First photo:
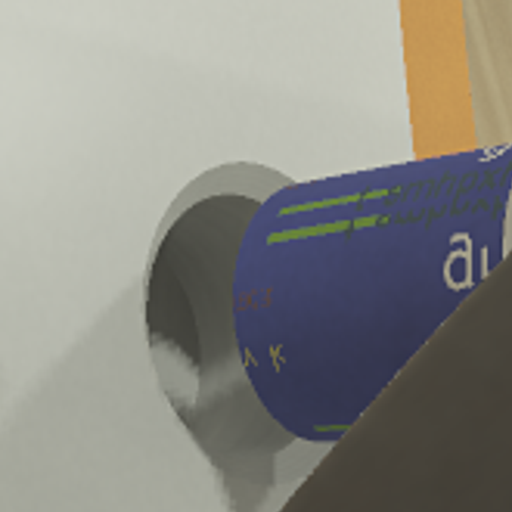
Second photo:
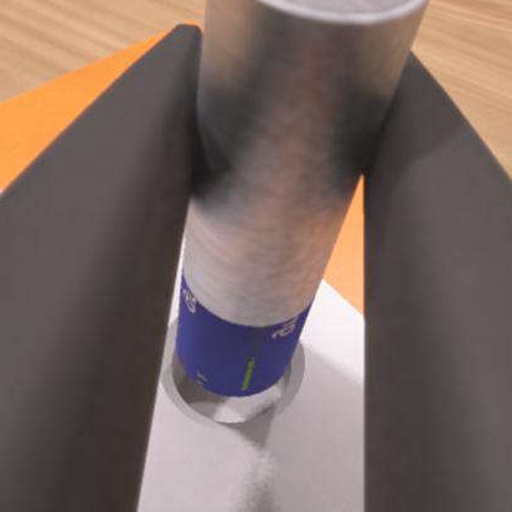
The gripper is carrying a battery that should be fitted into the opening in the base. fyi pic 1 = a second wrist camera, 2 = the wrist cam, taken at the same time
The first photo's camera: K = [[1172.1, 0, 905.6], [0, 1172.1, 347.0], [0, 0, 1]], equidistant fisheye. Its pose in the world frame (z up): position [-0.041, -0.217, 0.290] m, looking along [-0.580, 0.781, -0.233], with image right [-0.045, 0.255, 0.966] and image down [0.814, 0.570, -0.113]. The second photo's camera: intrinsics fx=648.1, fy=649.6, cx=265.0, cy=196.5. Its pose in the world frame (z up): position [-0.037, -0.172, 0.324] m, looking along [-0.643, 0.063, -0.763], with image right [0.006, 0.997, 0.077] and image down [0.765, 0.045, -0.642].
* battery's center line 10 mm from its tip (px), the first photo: (427, 298)
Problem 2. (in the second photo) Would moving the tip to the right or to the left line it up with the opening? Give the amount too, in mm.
0 mm
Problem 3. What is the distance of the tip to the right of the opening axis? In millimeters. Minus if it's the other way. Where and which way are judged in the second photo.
0
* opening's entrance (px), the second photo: (232, 357)
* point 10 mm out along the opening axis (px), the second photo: (234, 327)
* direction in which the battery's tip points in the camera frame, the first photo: [-0.98, 0.08, 0.17]
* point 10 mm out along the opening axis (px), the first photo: (362, 303)
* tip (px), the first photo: (313, 312)
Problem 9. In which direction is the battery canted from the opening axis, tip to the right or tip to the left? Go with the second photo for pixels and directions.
left
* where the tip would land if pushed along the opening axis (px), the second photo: (233, 356)
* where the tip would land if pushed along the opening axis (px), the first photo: (264, 321)
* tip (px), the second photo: (234, 341)
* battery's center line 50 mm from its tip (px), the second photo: (292, 94)
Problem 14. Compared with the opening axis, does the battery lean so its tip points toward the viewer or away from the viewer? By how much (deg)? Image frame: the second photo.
toward, 1 degree
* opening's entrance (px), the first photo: (262, 322)
